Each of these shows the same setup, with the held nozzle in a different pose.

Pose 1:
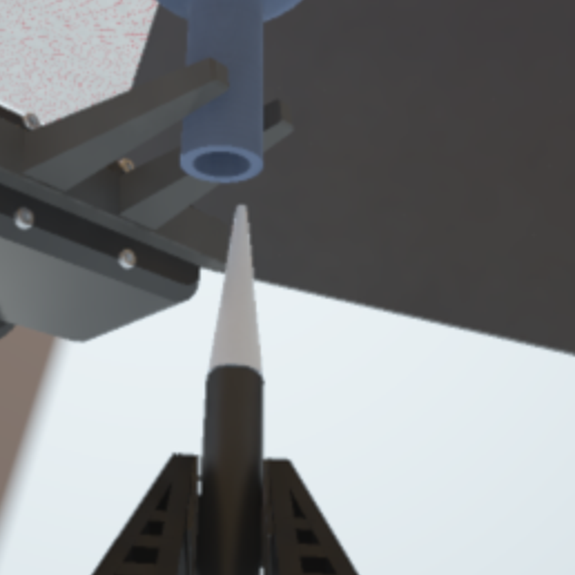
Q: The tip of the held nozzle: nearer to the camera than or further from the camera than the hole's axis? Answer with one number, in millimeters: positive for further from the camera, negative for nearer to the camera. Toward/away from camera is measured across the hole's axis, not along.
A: 18
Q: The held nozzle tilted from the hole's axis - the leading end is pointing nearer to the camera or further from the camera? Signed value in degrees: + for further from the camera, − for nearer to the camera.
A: 9
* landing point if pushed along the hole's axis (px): (241, 198)
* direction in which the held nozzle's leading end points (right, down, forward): [0.08, -0.77, 0.63]
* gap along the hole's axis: 3 mm

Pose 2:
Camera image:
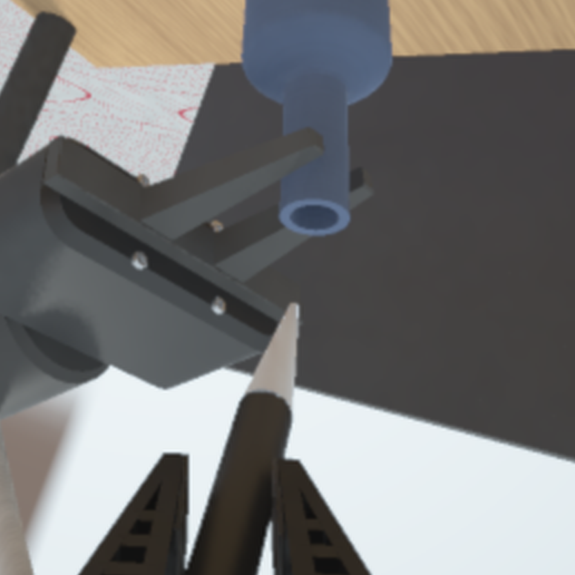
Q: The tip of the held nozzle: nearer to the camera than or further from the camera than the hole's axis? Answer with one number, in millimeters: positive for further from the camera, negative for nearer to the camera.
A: 8
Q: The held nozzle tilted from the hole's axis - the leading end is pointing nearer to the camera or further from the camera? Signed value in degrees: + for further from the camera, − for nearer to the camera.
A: 31
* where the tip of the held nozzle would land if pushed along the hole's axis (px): (295, 231)
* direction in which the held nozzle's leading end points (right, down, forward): [0.28, -0.34, 0.90]
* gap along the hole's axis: 22 mm

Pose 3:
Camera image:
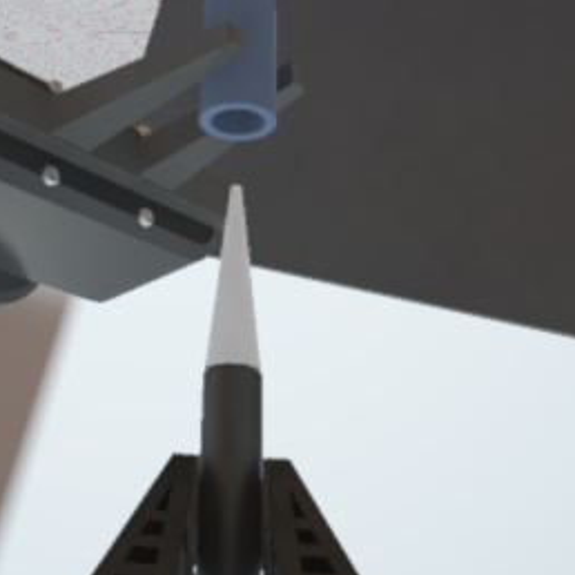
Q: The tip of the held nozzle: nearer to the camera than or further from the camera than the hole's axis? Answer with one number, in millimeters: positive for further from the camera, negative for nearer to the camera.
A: 0
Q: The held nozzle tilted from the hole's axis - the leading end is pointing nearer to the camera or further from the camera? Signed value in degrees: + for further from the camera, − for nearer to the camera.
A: 0
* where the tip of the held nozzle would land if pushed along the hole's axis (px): (237, 122)
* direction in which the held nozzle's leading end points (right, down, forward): [0.06, -0.86, 0.50]
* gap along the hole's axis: 17 mm
